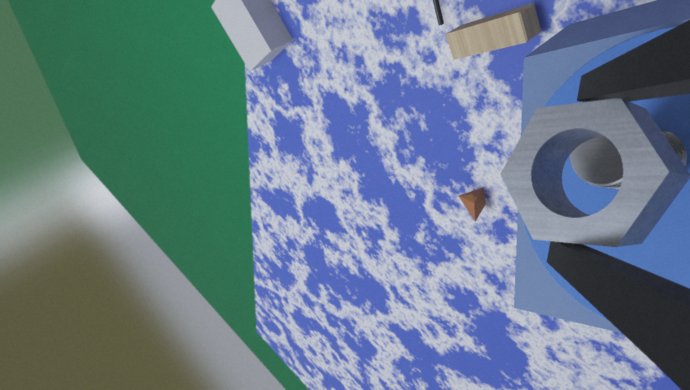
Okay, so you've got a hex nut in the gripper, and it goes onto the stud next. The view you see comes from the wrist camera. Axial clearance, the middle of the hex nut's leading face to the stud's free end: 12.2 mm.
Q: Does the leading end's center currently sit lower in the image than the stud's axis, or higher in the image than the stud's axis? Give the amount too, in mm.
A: 8 mm lower
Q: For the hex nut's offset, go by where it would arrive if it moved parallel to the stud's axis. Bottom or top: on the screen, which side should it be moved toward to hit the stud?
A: top
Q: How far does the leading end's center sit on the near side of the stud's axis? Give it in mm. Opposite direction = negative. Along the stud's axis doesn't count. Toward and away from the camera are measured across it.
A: +8
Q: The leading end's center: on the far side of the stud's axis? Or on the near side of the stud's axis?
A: Near side
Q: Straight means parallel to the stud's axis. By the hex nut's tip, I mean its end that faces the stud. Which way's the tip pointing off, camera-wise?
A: Away from the camera.
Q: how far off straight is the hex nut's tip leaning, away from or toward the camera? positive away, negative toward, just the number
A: +5°
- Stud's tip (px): (603, 151)
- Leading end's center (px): (602, 176)
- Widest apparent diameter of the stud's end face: 71 px
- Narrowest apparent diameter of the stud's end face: 64 px
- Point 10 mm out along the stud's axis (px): (587, 148)
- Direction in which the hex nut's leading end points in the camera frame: [0.75, 0.02, 0.66]
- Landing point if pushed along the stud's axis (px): (621, 179)
